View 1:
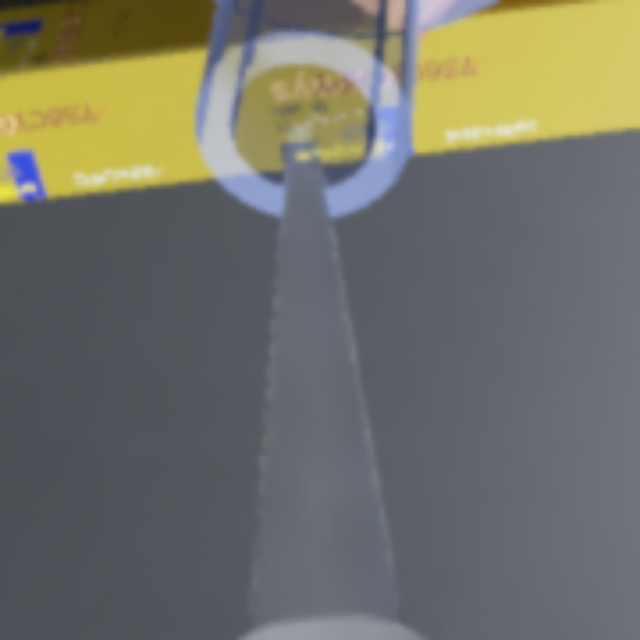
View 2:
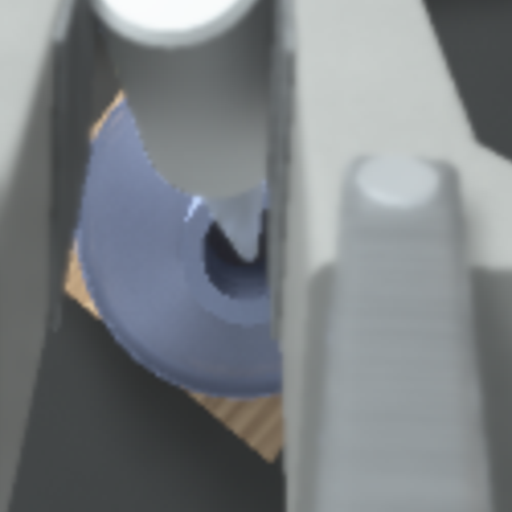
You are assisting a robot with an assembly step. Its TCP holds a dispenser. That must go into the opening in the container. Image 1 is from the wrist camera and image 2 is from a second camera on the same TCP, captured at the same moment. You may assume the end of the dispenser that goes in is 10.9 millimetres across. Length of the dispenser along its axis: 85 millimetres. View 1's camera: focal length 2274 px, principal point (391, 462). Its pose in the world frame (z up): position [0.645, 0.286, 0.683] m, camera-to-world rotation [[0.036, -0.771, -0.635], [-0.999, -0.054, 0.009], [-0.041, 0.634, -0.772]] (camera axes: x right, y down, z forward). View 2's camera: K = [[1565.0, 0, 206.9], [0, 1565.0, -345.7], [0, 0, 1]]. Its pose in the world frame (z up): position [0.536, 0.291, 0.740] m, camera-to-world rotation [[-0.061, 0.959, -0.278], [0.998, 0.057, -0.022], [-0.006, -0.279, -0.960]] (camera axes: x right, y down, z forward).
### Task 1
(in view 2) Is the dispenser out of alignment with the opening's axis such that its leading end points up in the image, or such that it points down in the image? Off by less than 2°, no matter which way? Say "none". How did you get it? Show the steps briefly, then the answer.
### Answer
Leading end at (248, 251)
50 mm back along its center line: (212, 107)
If it were straight, that would be at (258, 298)
The difference has a component of 188.8 px up in the image
At about 10.92 px/mm, that's 188.8 / 10.92 = 17.3 mm
Its rear end leans asin(17.3 / 50) = 20° that way, so its leading end points down in the image
Answer: Down
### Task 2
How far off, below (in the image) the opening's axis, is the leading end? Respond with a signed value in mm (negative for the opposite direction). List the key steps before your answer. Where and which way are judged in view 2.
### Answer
Leading end at (248, 251), opening at (247, 252)
Gap along the axis ≈ 0.5 mm
Pushed straight in, it lands at (248, 251)
Its miss has a component of 1.0 px up in the image
Scale that way ≈ 8.51 px/mm
Offset = 1.0 / 8.51 = 0.1 mm
Answer: -0.1
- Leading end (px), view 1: (301, 133)
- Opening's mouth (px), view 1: (303, 128)
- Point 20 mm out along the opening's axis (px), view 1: (283, 275)
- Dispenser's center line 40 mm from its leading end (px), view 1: (324, 594)
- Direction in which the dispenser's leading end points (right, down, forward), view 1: [-0.06, -0.86, 0.51]
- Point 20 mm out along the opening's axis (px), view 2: (251, 268)
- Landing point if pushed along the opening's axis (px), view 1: (302, 129)
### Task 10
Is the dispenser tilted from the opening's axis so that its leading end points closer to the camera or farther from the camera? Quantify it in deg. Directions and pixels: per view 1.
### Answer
Closer, 19°
